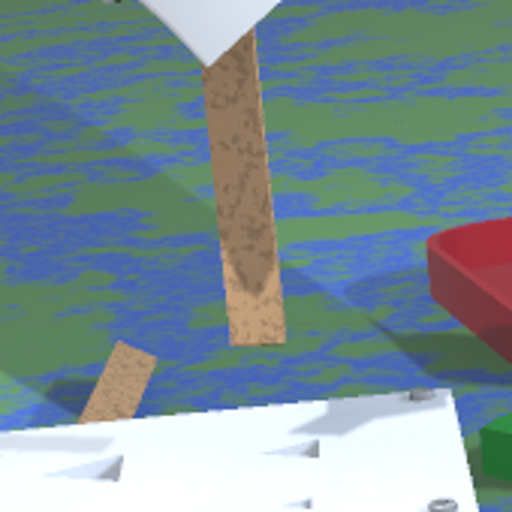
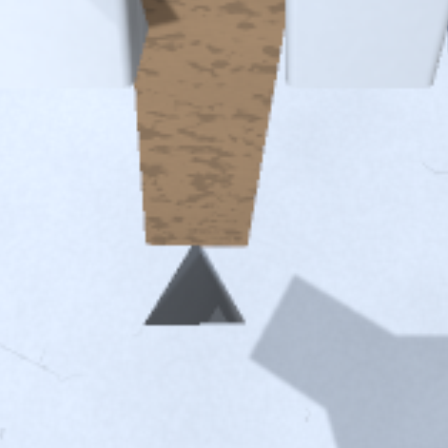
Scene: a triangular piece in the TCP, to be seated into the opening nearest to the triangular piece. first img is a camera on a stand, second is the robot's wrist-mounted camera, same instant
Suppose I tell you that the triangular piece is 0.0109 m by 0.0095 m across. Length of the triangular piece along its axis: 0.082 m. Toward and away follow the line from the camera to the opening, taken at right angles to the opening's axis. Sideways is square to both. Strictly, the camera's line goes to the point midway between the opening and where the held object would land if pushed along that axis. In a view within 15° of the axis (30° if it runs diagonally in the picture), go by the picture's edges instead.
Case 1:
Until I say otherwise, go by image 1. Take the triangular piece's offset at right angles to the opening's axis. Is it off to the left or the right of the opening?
left

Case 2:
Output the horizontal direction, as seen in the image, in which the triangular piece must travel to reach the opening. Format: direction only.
right

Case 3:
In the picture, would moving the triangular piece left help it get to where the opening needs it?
No

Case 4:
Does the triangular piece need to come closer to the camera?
Yes.

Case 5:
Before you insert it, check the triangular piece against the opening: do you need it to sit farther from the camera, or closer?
Closer

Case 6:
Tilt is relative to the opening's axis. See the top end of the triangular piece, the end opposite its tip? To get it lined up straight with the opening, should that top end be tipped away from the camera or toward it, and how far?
Toward the camera, 6 degrees.

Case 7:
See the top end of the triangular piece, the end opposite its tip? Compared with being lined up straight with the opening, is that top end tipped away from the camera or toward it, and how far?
Away from the camera, 6 degrees.

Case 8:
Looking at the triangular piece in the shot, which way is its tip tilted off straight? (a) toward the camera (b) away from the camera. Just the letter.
a
